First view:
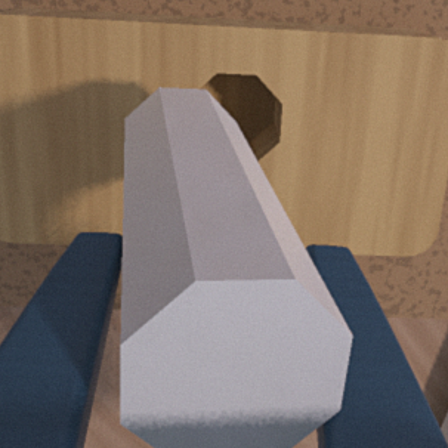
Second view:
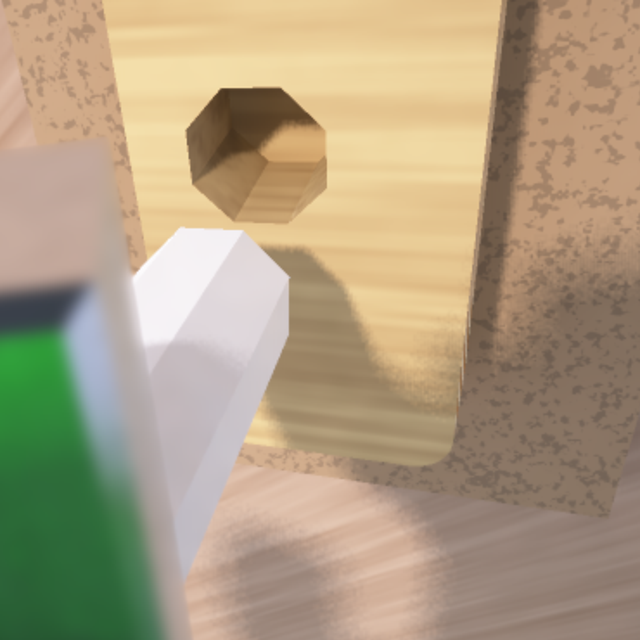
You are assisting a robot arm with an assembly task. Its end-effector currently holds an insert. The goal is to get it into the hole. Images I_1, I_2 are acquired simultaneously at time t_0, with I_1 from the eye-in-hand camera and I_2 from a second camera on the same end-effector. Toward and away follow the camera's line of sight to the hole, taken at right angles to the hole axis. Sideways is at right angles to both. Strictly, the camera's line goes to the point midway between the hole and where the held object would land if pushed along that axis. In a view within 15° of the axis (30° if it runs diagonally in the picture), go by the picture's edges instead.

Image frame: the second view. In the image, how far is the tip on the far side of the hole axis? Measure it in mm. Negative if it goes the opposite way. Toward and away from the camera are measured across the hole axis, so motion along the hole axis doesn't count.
10
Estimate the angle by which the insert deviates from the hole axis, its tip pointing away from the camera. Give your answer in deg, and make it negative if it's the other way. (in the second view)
9
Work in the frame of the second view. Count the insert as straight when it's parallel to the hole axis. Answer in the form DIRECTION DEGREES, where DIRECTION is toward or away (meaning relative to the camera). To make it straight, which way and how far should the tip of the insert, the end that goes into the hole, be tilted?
toward 9
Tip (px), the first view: (180, 142)
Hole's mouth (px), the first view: (234, 121)
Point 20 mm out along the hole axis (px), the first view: (235, 142)
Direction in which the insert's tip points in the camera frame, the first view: [-0.18, -0.39, 0.90]
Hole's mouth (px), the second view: (255, 159)
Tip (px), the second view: (214, 300)
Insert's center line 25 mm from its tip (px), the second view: (162, 385)
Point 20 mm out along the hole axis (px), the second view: (218, 220)
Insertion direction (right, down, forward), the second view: [0.35, -0.65, 0.68]
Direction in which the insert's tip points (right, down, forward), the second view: [0.32, -0.53, 0.79]
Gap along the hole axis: 24 mm
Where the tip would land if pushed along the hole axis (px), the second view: (257, 222)
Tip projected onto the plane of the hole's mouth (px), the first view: (188, 116)
